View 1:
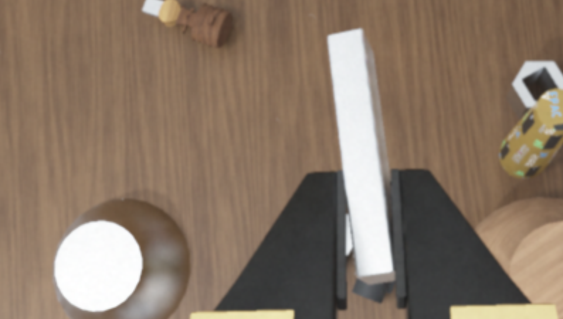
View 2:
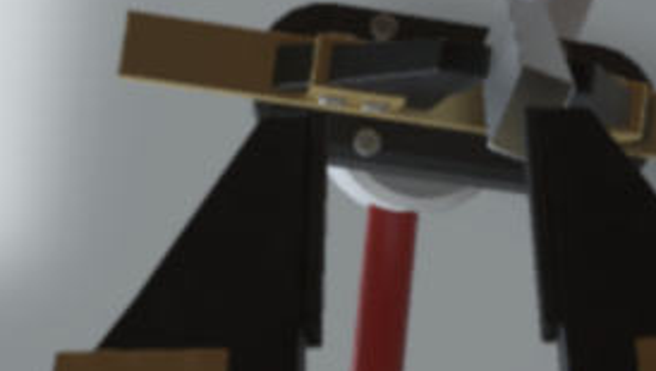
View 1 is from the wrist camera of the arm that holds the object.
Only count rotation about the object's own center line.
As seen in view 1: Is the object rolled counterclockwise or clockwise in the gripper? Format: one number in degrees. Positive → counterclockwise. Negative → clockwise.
10.8

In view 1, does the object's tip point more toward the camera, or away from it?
Away

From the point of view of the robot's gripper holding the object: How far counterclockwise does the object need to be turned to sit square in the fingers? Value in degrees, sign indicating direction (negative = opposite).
-10.8

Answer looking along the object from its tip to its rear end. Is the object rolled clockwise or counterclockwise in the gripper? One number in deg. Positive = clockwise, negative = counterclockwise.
10.8

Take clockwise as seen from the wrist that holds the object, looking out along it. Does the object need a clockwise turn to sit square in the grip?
Yes
